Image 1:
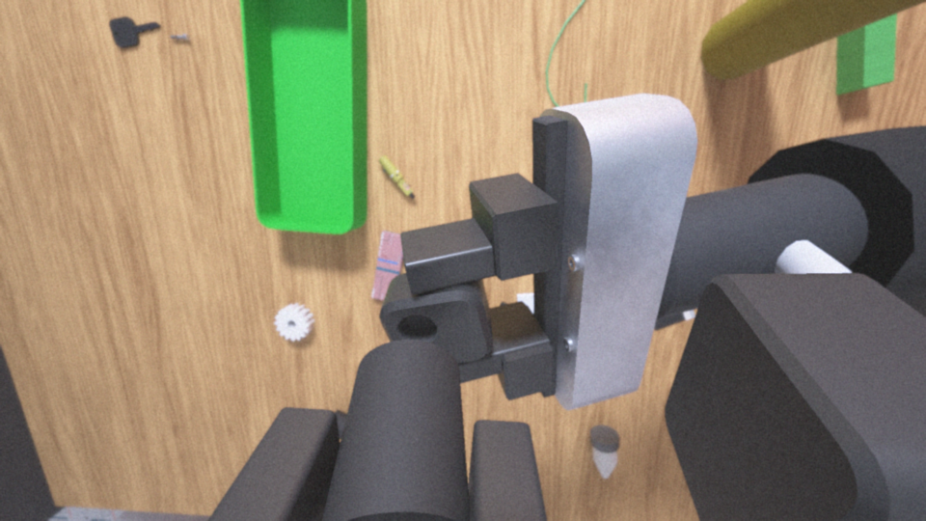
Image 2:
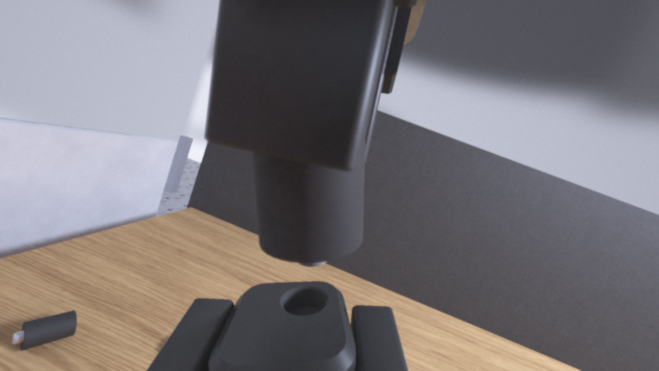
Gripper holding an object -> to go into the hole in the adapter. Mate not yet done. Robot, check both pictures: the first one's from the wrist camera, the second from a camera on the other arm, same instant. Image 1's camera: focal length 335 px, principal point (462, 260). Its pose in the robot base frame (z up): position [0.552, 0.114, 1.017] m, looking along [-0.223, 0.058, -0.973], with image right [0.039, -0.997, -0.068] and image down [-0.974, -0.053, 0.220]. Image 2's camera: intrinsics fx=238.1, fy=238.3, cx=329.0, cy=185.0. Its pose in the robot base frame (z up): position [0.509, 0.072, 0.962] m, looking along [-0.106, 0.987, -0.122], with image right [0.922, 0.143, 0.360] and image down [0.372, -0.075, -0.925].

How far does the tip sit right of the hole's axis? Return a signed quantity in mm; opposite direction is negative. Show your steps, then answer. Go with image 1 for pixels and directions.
Tip at (410, 356), hole at (417, 330)
Gap along the axis ≈ 12.0 mm
Pushed straight in, it lands at (416, 325)
Its miss has a component of 1.8 px left
Scale that way ≈ 3.27 px/mm
Offset = 1.8 / 3.27 = 0.6 mm
=> -0.6

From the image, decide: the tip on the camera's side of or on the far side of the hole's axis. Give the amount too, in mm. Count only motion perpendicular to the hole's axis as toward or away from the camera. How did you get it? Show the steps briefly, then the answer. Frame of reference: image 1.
Image 1: tip at (410, 356), hole at (417, 330)
Image 2: tip at (312, 257), hole at (304, 299)
Let g be the gap along the axis, d the offset away from image 1's camera, and s the offset to the right in image 1
s ≈ -0.5 mm
In image 1 it looks 7.2 mm out along the axis: 0.71 g + 0.7 d = 7.2
In image 2 it looks 2.1 mm across the axis (right is positive): -0.9 d - 0.43 s = 2.1
Solving: g = 12.2 mm, d = -2.1 mm
=> camera's side, 2.1 mm

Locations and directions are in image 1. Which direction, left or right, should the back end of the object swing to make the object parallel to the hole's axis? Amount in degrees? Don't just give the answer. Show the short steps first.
Tip at (410, 356)
30 mm back along its center line: (401, 474)
If it were straight, that would be at (388, 474)
The difference has a component of 13.3 px right
At about 5.01 px/mm, that's 13.3 / 5.01 = 2.7 mm
Its back end leans asin(2.7 / 30) = 5° that way, so its tip points left
=> left, 5°
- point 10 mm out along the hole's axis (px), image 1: (412, 355)
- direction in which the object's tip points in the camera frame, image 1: [-0.07, -0.55, 0.83]
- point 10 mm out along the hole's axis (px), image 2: (304, 264)
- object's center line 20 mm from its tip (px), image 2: (310, 184)
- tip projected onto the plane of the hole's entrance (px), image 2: (312, 299)
